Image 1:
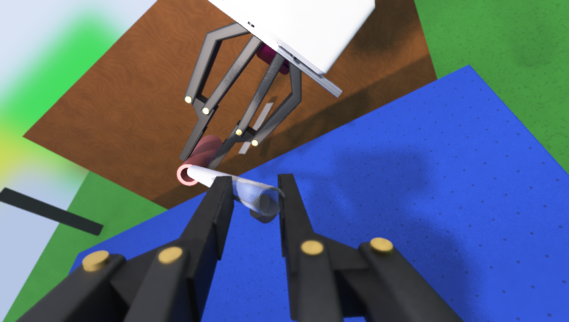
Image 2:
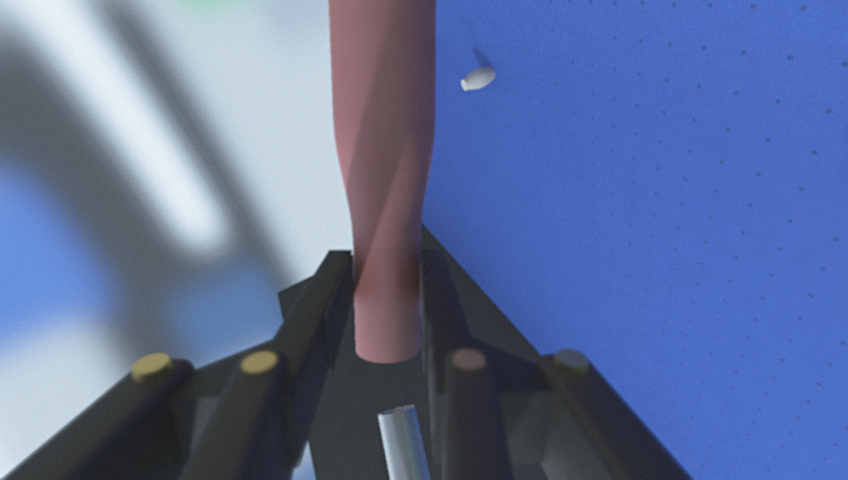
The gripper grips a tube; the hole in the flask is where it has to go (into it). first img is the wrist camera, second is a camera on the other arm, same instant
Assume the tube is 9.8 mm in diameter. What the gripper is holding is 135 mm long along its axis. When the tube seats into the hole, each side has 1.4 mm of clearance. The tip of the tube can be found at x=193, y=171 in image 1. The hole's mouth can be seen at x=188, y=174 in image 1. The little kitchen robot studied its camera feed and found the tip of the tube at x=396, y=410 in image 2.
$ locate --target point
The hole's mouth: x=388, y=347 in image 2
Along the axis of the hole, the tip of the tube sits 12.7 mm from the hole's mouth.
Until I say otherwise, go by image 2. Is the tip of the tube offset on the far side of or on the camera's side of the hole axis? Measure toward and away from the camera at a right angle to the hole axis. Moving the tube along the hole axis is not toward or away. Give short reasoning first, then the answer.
Image 2: leading end at x=396, y=410, hole at x=388, y=347
Image 1: leading end at x=193, y=171, hole at x=188, y=174
Let g be the gap along the axis, d the offset away from image 2's camera, and s the offset to the right in image 2
s ≈ 2.0 mm
In image 2 it looks 16.1 mm out along the axis: 0.9 g - 0.43 d = 16.1
In image 1 it looks -4.3 mm out along the axis: 0.44 g + 0.9 d - 0.04 s = -4.3
Solving: g = 12.7 mm, d = -10.9 mm
Final answer: camera's side

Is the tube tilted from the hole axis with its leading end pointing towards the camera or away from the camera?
away

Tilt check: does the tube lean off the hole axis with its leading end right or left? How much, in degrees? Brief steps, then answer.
Leading end at x=396, y=410
10 mm back along its center line: x=404, y=450
If it were straight, that would be at x=396, y=443
The difference has a component of 7.3 px right
At about 3.79 px/mm, that's 7.3 / 3.79 = 1.9 mm
Its tail end leans asin(1.9 / 10) = 11° that way, so its leading end points left
Final answer: 11° left
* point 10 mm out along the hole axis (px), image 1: x=184, y=179
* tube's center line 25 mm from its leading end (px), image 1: x=200, y=174
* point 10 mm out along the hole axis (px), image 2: x=388, y=379
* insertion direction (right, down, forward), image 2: [0.00, -0.98, -0.18]
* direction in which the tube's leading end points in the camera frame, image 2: [-0.23, -0.94, 0.26]
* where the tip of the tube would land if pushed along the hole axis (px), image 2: x=396, y=365
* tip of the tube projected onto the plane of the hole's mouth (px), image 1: x=198, y=166
